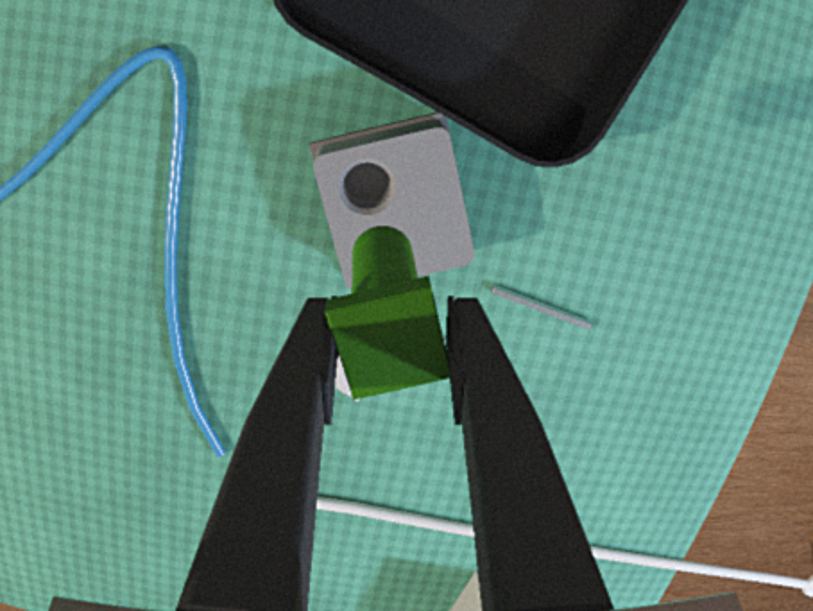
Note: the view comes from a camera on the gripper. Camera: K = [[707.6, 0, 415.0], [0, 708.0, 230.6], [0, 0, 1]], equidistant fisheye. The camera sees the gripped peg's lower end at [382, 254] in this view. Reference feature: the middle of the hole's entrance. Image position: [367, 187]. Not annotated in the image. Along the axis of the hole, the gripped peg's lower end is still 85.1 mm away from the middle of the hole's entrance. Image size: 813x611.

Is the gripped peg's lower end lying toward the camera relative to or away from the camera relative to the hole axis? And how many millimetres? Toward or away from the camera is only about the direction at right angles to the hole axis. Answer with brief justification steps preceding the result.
Tip at [382, 254], hole at [367, 187]
Gap along the axis ≈ 85.1 mm
Pushed straight in, it lands at [376, 181]
Its miss has a component of 5.1 px toward the camera
Scale that way ≈ 2.28 px/mm
Offset = 5.1 / 2.28 = 2.2 mm
So: 2.2 mm toward
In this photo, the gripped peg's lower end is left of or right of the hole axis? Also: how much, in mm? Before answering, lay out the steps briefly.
Tip at [382, 254], hole at [367, 187]
Gap along the axis ≈ 85.1 mm
Pushed straight in, it lands at [376, 181]
Its miss has a component of 9.3 px right
Scale that way ≈ 2.37 px/mm
Offset = 9.3 / 2.37 = 3.9 mm
So: 3.9 mm right
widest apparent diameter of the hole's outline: 49 px
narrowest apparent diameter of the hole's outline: 47 px
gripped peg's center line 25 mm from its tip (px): [385, 286]
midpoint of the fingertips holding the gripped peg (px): [392, 317]
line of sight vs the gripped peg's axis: 21 degrees
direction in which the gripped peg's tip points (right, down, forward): [-0.08, -0.33, 0.94]
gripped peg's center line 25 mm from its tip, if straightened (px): [385, 286]
